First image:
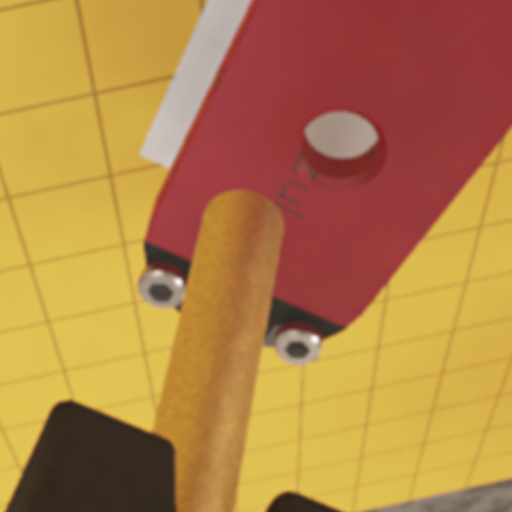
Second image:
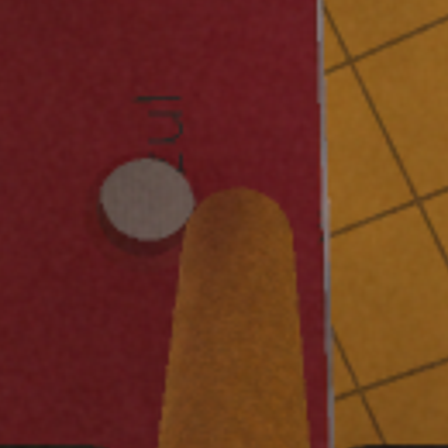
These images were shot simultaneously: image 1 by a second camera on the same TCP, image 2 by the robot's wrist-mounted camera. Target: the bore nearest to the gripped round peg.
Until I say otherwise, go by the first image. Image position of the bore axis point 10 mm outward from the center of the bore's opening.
(331, 205)
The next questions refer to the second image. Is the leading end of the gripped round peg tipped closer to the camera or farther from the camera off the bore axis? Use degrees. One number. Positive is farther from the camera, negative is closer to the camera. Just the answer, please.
+0.4
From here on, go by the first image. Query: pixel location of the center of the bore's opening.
(338, 151)
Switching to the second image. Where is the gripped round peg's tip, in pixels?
(238, 243)
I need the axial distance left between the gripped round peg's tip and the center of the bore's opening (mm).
15.3
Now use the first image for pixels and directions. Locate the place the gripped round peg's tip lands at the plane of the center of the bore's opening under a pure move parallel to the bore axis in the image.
(261, 140)
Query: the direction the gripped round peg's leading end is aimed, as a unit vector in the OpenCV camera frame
[0.18, -0.81, 0.56]
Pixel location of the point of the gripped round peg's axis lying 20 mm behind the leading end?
(216, 354)
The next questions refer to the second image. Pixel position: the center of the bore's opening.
(145, 212)
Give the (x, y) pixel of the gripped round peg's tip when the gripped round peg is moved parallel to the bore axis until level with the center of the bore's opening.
(238, 177)
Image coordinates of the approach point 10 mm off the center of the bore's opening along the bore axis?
(136, 256)
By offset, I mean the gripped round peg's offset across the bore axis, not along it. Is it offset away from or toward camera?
Toward
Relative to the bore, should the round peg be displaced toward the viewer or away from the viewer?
Away from the viewer
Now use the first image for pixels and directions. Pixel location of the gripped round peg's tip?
(243, 223)
